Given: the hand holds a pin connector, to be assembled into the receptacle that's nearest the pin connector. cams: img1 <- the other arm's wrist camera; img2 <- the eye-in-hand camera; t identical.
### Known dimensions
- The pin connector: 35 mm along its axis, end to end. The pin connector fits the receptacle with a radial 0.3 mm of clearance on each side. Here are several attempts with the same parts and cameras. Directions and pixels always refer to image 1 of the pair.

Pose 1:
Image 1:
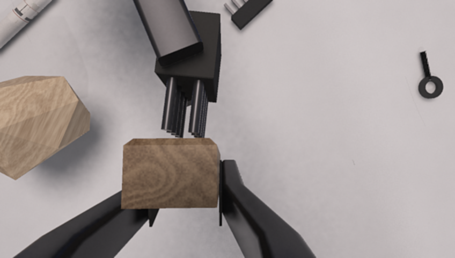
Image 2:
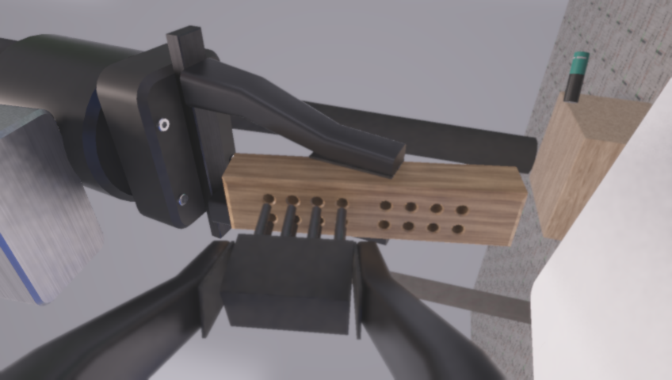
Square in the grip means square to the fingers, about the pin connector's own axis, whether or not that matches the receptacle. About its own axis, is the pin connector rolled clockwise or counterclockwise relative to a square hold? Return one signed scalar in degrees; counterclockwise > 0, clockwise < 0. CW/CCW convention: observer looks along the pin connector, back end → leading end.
0
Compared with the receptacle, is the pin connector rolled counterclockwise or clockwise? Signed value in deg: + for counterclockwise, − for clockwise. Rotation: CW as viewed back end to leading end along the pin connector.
0
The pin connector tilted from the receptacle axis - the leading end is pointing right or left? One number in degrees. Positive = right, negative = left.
-6
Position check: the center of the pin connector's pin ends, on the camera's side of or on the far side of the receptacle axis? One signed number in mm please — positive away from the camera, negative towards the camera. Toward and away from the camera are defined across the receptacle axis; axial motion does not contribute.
+0.2
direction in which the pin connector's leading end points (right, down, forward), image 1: [-0.10, 0.99, -0.12]

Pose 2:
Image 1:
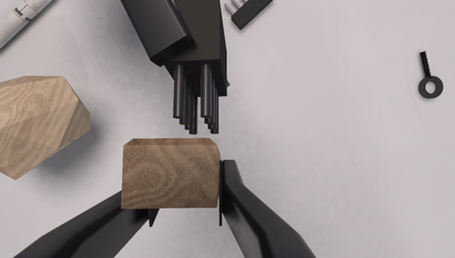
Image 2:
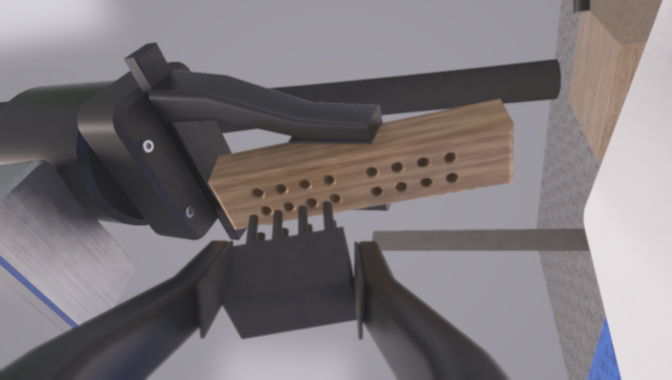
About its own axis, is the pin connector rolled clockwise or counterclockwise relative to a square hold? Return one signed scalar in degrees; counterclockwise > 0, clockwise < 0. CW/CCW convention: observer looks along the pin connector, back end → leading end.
+10
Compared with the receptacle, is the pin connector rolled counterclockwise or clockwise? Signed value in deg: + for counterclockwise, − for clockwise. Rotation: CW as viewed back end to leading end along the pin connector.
-4
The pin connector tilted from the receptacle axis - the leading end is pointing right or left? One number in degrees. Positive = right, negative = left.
-1
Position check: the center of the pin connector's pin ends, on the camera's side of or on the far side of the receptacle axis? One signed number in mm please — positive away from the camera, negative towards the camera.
-2.6
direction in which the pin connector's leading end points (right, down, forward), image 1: [0.01, 0.98, -0.21]

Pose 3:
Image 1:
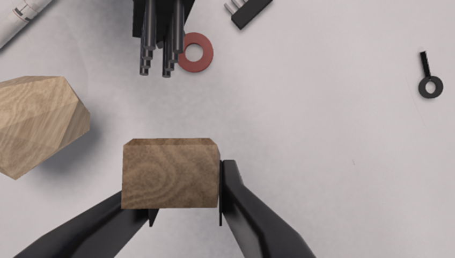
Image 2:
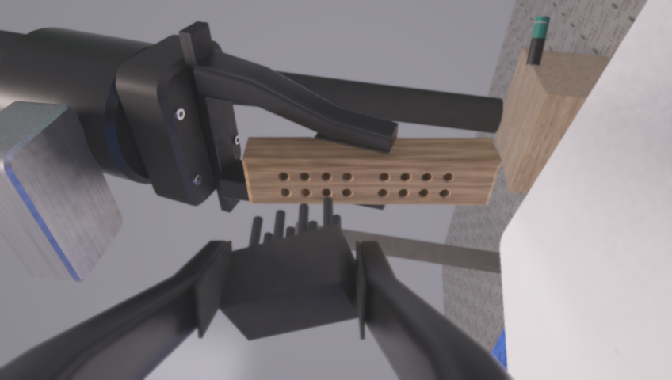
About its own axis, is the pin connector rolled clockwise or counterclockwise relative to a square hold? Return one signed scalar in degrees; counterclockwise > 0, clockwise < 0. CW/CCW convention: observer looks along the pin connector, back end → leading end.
+19
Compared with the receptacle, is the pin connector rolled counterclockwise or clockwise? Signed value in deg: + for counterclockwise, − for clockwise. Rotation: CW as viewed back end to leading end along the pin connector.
+19
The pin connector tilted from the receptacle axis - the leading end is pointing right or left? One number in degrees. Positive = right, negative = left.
0
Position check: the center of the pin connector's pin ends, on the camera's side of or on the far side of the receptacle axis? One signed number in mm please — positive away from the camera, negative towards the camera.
-3.3
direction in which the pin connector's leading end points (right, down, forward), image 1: [0.01, 0.99, -0.14]
